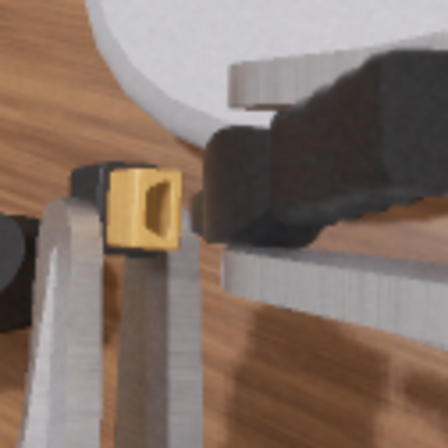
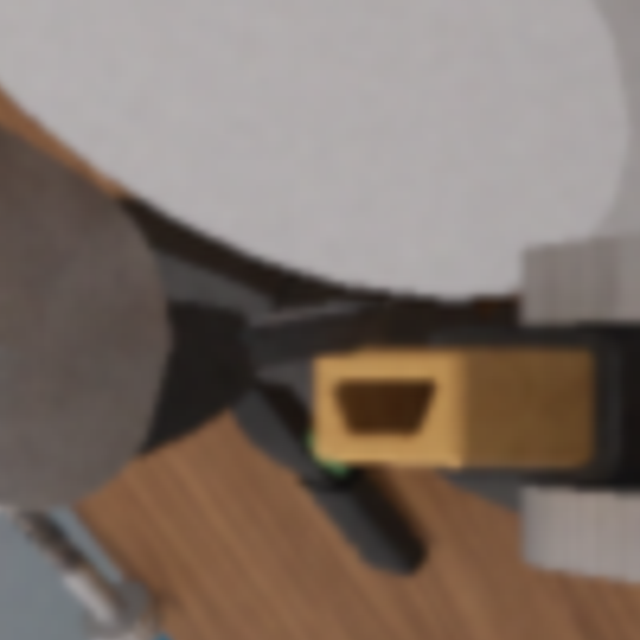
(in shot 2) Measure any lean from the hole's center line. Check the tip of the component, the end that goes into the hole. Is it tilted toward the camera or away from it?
Toward the camera

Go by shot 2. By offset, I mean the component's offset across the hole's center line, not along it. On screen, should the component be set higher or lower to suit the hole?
lower

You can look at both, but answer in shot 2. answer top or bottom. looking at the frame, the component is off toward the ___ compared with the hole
top

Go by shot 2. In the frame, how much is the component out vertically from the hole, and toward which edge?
4.7 mm, toward the top edge

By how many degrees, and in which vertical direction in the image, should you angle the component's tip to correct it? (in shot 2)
9° down

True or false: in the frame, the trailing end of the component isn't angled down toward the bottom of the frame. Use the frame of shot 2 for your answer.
False
